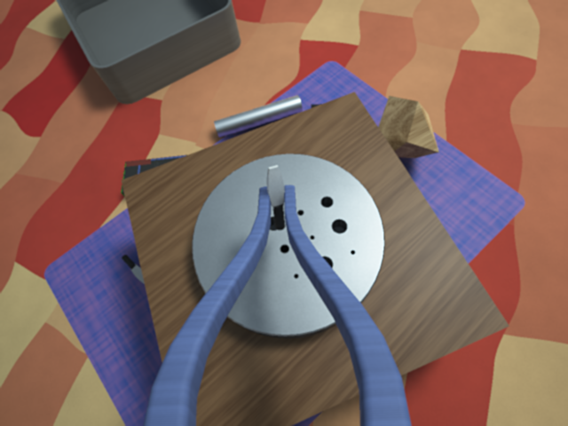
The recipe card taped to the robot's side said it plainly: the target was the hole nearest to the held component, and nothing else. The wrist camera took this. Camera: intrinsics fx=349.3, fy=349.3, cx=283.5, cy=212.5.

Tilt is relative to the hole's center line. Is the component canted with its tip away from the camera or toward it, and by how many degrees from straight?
Tip toward the camera, 24.0°
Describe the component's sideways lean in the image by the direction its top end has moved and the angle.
Right, 5.9°
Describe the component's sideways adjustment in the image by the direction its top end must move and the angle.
Left, 5.9°
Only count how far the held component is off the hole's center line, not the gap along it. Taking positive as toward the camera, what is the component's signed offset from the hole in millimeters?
-3.4 mm
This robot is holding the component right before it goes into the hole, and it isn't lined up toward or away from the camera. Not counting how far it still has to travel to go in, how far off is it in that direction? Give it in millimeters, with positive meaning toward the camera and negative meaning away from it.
-3.4 mm
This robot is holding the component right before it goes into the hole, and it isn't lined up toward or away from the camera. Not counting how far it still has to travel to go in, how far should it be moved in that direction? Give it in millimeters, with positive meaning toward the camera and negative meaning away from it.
+3.4 mm
